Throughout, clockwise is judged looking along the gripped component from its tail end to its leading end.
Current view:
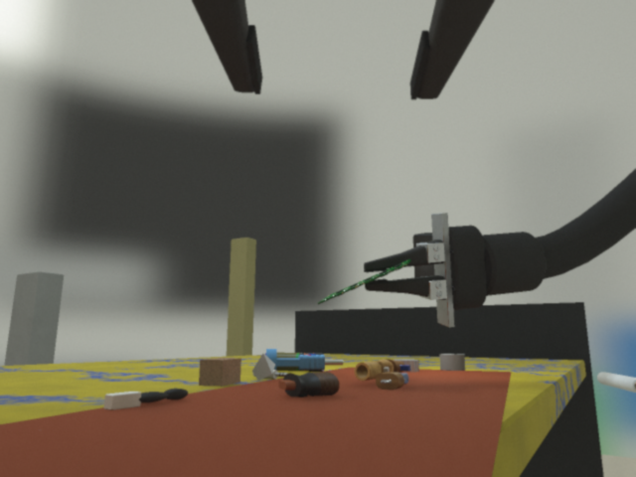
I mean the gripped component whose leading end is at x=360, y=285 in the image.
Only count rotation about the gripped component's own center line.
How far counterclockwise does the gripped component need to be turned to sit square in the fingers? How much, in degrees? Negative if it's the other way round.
22
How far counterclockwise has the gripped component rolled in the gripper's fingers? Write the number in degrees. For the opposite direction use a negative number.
-22
